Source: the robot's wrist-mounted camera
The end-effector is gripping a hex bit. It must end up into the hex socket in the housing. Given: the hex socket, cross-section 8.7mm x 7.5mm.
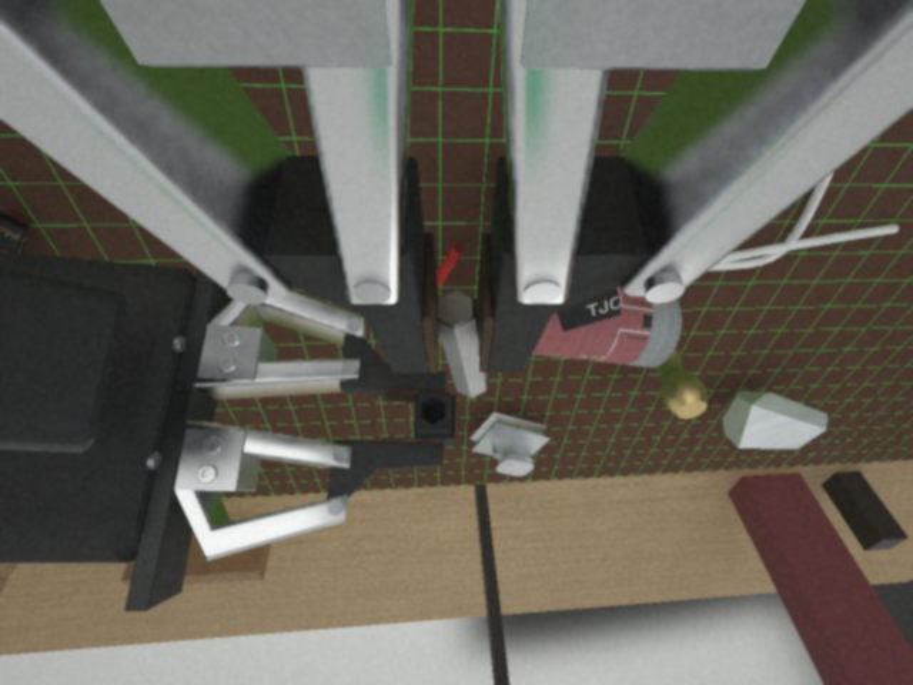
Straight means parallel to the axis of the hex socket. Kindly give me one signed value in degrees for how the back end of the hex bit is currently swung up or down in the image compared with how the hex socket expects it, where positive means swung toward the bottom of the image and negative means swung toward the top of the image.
-8°
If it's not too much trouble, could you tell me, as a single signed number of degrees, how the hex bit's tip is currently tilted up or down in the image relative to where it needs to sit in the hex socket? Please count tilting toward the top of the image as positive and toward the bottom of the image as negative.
-8°
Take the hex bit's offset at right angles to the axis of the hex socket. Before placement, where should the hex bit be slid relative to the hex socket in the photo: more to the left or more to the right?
It should be slid more to the left.
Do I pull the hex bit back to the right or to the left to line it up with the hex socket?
left
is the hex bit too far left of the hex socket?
no
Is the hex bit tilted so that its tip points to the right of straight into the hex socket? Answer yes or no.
yes
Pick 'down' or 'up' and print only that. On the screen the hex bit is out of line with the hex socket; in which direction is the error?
up
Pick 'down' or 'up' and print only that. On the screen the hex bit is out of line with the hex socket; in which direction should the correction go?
down
